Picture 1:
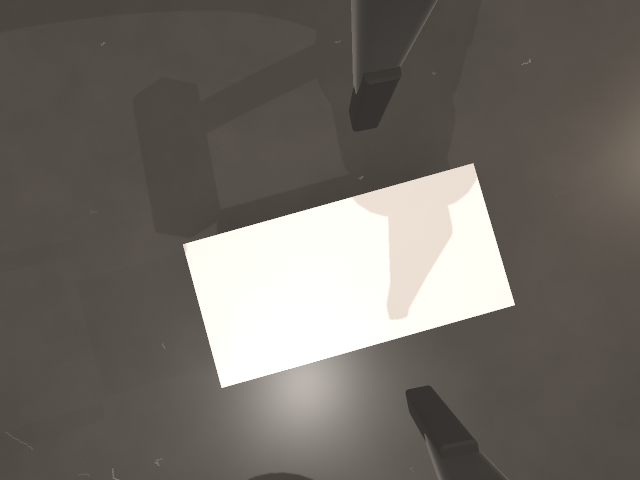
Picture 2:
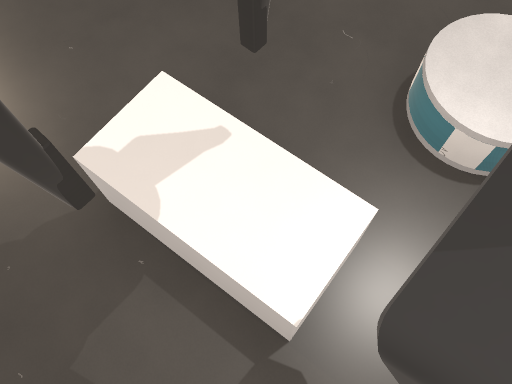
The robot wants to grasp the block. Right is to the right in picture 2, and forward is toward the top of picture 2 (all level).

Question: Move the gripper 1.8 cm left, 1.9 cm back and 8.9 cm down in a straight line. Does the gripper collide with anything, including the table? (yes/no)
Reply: yes
